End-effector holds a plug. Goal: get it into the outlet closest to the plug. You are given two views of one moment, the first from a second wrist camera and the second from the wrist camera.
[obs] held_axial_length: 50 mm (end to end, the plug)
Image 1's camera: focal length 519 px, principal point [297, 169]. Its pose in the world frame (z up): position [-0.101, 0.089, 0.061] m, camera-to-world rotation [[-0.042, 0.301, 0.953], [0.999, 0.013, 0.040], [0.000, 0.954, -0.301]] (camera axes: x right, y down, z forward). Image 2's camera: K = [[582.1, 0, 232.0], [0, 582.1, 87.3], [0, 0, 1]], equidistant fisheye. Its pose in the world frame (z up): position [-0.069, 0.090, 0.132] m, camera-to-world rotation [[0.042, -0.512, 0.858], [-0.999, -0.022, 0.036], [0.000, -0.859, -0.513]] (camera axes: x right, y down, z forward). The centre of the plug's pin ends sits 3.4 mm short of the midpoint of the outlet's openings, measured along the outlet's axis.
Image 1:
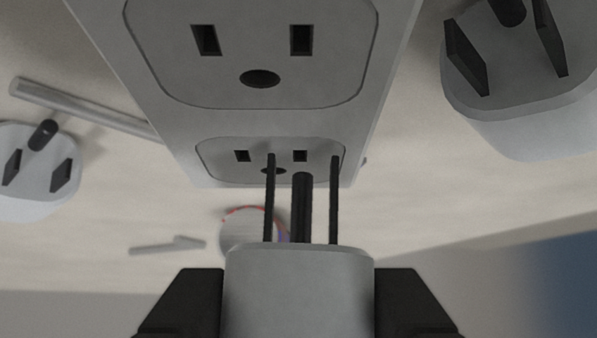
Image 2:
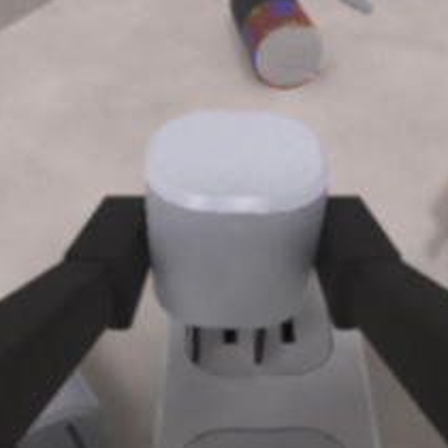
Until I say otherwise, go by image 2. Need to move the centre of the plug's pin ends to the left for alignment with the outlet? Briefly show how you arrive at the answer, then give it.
Leading end at [227, 333], outlet at [258, 311]
Gap along the axis ≈ 3.4 mm
Pushed straight in, it lands at [227, 342]
Its miss has a component of 30.1 px to the left
Scale that way ≈ 4.48 px/mm
Offset = 30.1 / 4.48 = 6.7 mm
Answer: no
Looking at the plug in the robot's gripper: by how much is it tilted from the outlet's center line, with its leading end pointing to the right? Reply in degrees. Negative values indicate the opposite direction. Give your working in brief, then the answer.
Leading end at [227, 333]
30 mm back along its center line: [232, 237]
If it were straight, that would be at [226, 238]
The difference has a component of 6.4 px to the right
At about 5.59 px/mm, that's 6.4 / 5.59 = 1.1 mm
Its rear end leans asin(1.1 / 30) = 2° that way, so its leading end points to the left
Answer: -2
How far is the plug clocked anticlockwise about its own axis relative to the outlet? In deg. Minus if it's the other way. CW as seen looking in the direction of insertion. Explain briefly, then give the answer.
Across its leading end, its midline runs from [194, 332] to [260, 334]
Matched to the outlet, that would run from [194, 332] to [260, 334]
So it's rolled about 0°
Answer: 0
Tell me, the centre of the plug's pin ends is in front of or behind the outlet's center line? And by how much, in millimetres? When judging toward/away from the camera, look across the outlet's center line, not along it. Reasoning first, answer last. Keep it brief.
Image 2: leading end at [227, 333], outlet at [258, 311]
Image 1: leading end at [303, 166], outlet at [272, 163]
Let g be the gap along the axis, d the offset away from image 2's camera, and s the offset to the right in image 2
s ≈ -6.7 mm
In image 2 it looks -5.1 mm out along the axis: 0.6 g + 0.8 d + 0.03 s = -5.1
In image 1 it looks 0.5 mm out along the axis: 0.95 g + 0.31 d + 0.01 s = 0.5
Solving: g = 3.4 mm, d = -8.7 mm
Answer: in front, 8.7 mm
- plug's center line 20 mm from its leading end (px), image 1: [299, 260]
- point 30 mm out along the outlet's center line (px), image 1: [270, 296]
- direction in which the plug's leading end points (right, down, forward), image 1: [0.04, -0.95, 0.30]
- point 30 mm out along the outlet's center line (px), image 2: [262, 218]
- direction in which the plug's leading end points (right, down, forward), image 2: [-0.04, 0.86, 0.51]
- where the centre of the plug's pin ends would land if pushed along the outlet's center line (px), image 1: [303, 151]
